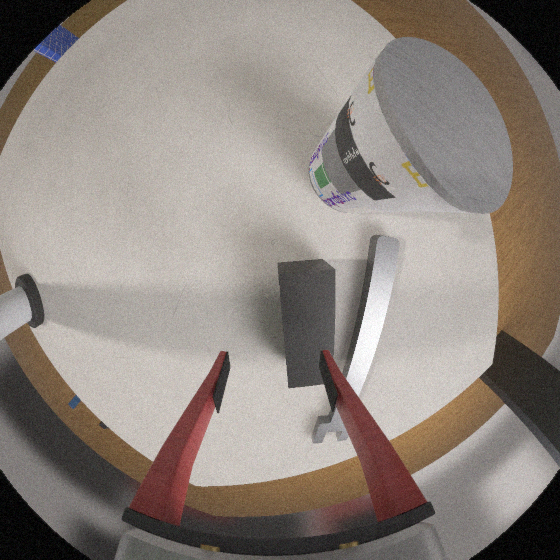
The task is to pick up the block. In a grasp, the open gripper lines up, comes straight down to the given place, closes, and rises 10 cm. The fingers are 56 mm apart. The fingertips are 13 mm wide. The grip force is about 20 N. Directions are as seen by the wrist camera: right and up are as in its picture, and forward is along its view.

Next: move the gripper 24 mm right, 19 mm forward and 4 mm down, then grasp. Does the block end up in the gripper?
No
